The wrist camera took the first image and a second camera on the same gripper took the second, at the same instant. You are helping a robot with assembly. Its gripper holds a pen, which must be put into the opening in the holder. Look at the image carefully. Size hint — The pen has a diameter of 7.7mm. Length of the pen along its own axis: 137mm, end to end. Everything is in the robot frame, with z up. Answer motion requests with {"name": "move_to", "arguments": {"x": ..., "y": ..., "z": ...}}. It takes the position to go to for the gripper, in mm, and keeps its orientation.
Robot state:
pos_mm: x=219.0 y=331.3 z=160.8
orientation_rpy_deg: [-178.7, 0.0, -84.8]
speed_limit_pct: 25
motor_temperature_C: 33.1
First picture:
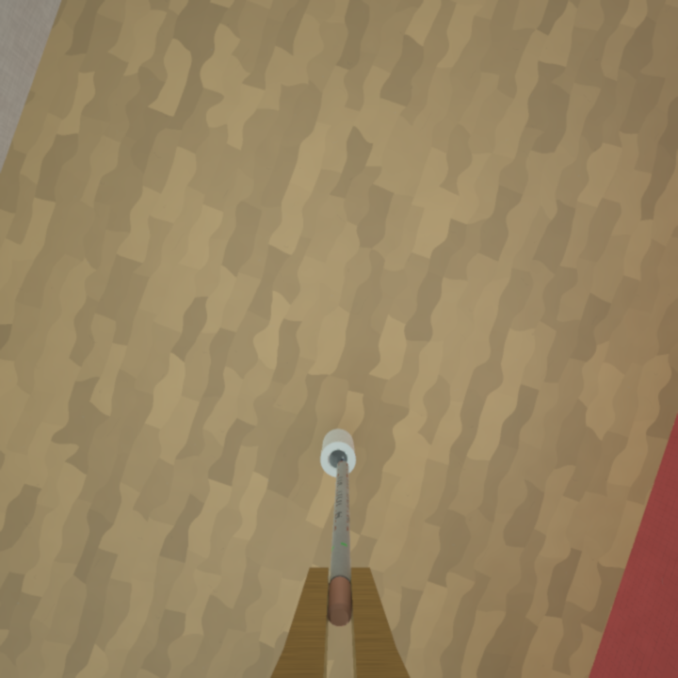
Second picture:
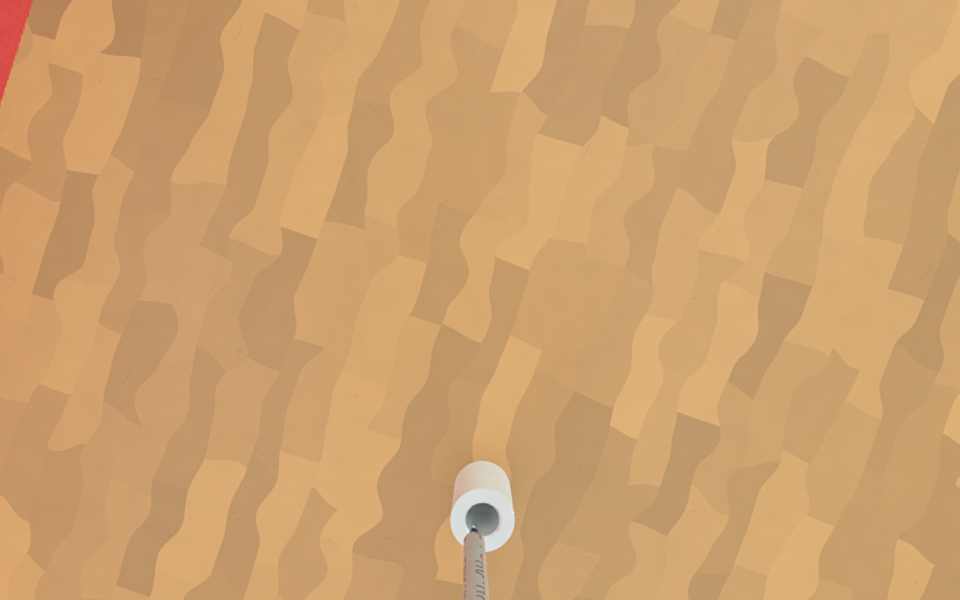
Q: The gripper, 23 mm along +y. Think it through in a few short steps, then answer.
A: Now at x=219.0 y=331.3 z=160.8
Move by x=0.0 y=23.0 z=0.0
x: 219.0 + 0.0 = 219.0
y: 331.3 + 23.0 = 354.3
z: 160.8 + 0.0 = 160.8
Answer: {"name": "move_to", "arguments": {"x": 219.0, "y": 354.3, "z": 160.8}}
